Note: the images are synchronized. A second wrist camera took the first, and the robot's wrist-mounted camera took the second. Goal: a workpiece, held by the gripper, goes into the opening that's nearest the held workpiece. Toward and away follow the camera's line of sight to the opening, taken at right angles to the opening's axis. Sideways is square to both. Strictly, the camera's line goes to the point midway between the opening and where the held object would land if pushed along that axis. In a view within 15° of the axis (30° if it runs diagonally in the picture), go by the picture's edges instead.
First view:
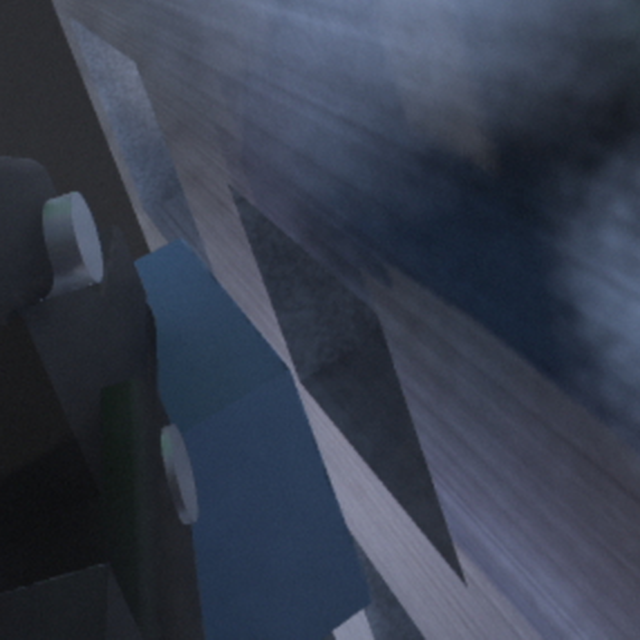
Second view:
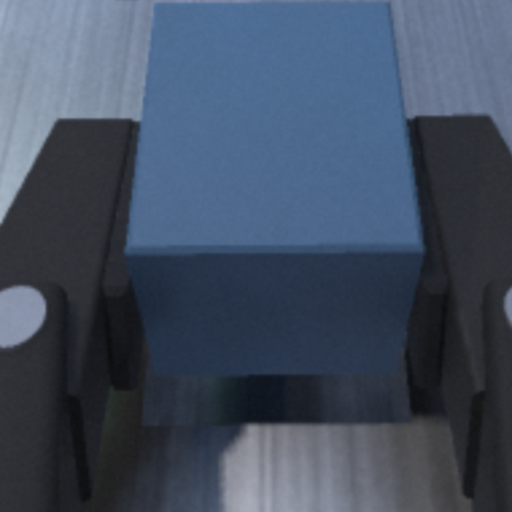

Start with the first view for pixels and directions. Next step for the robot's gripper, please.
It's lined up and straight, so guide it straight in.
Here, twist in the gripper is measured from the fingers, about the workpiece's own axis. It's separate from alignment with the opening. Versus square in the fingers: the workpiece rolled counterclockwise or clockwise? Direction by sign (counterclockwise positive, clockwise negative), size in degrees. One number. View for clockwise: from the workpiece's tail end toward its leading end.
0
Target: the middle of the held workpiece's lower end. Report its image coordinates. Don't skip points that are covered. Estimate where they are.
x=266, y=393
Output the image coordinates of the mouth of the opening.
x=329, y=355
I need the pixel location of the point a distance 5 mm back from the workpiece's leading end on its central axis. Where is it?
x=218, y=423
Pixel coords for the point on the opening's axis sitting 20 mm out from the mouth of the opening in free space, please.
x=137, y=472
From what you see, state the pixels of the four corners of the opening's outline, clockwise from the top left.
x=227, y=182, x=376, y=313, x=468, y=588, x=299, y=382
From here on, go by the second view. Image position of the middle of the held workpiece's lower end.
x=274, y=249
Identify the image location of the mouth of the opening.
x=275, y=277
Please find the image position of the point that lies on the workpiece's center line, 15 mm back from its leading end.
x=274, y=179
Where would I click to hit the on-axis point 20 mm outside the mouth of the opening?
x=274, y=189
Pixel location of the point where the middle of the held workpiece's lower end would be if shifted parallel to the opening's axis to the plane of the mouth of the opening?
x=275, y=277
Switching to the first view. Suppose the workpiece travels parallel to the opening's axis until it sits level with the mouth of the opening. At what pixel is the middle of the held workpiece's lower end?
x=329, y=355
